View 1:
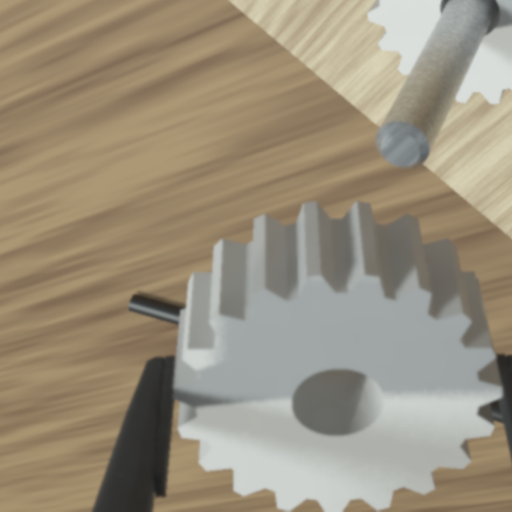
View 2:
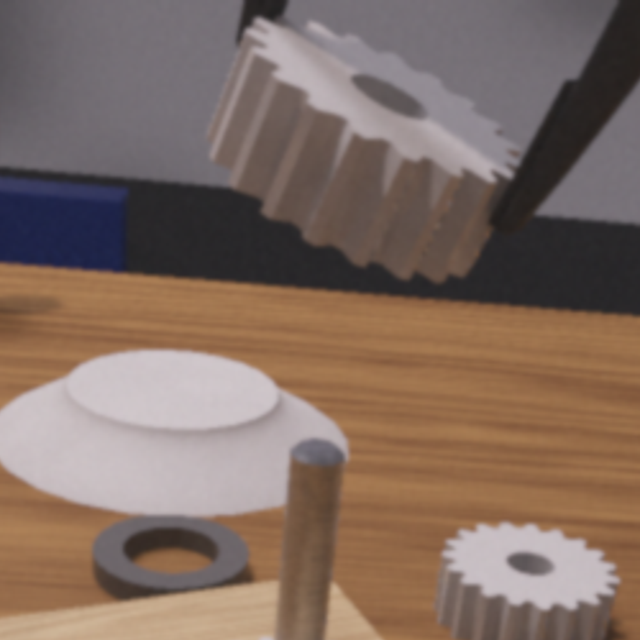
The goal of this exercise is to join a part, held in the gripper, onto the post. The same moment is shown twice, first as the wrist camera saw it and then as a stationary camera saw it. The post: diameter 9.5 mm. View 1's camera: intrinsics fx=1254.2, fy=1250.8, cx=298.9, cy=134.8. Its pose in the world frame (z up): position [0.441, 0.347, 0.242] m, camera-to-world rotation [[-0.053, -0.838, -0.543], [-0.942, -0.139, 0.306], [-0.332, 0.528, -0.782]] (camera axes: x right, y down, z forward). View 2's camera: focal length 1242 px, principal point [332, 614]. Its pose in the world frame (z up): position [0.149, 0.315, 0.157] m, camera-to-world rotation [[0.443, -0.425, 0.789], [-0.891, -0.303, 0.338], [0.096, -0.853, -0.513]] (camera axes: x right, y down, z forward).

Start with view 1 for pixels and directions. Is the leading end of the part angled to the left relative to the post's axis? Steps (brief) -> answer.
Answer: Leading end at [332, 324]
10 mm back along its center line: [335, 372]
If it were straight, that would be at [309, 371]
The difference has a component of 24.0 px to the right
At about 7.39 px/mm, that's 24.0 / 7.39 = 3.2 mm
Its tail end leans asin(3.2 / 10) = 19° that way, so its leading end points to the left
Answer: Yes
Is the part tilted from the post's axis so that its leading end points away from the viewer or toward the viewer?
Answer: Away
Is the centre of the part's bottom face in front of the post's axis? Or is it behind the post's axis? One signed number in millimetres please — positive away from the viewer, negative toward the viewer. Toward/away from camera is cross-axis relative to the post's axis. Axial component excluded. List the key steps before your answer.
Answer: View 1: leading end at [332, 324], post at [400, 149]
View 2: leading end at [344, 196], post at [318, 446]
Let g be the gap along the axis, d the offset away from view 1's camera, and s the offset to the right in view 1
s ≈ 2.5 mm
In view 1 it looks 26.6 mm out along the axis: 0.6 g + 0.8 d - 0.01 s = 26.6
In view 2 it looks 36.8 mm out along the axis: 0.92 g - 0.27 d - 0.29 s = 36.8
Solving: g = 41.4 mm, d = 2.2 mm
Answer: 2.2
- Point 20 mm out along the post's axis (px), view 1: [365, 218]
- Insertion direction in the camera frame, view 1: [0.33, -0.53, 0.78]
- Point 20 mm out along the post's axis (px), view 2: [329, 330]
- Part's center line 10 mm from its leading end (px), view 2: [372, 134]
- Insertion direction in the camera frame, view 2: [-0.10, 0.85, 0.51]
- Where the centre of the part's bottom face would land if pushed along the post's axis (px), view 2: [318, 454]
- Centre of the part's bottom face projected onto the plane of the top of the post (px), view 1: [409, 165]
